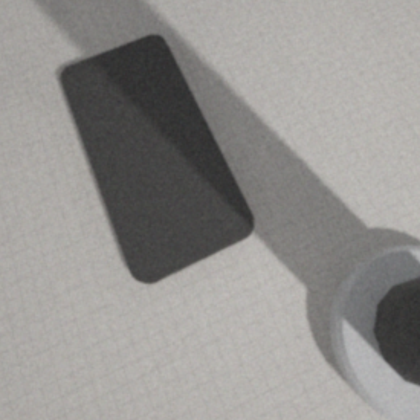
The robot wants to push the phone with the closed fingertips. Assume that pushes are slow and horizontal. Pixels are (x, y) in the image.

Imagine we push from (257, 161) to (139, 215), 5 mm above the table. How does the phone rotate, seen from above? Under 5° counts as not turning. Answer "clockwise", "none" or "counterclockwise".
clockwise
